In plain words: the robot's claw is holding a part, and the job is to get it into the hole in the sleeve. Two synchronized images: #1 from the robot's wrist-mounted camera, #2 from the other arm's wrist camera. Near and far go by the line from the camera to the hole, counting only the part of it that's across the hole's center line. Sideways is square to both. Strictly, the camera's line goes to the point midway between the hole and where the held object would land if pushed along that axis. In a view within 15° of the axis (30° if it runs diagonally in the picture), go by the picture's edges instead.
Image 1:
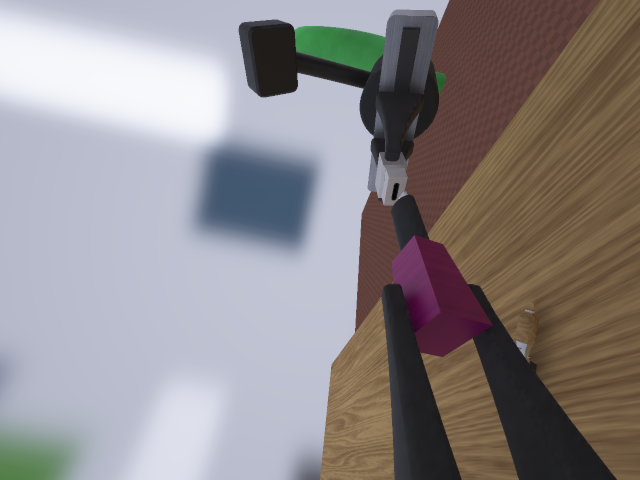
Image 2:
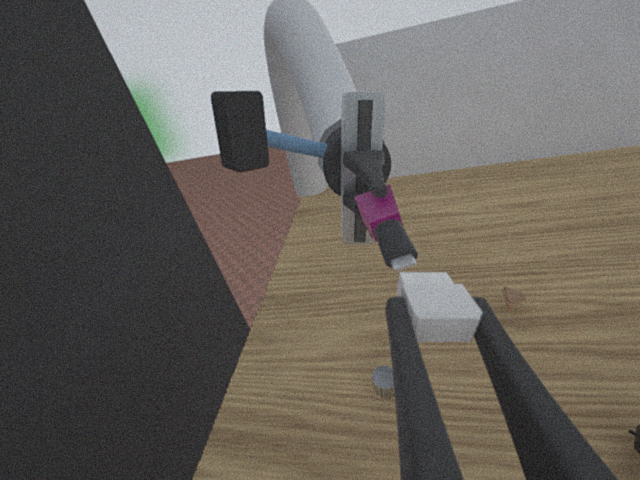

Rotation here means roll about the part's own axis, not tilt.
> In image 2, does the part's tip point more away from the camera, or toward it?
toward
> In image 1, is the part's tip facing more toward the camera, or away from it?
away
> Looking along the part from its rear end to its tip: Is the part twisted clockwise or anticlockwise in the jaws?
clockwise
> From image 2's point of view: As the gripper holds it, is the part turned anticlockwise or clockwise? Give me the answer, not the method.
anticlockwise
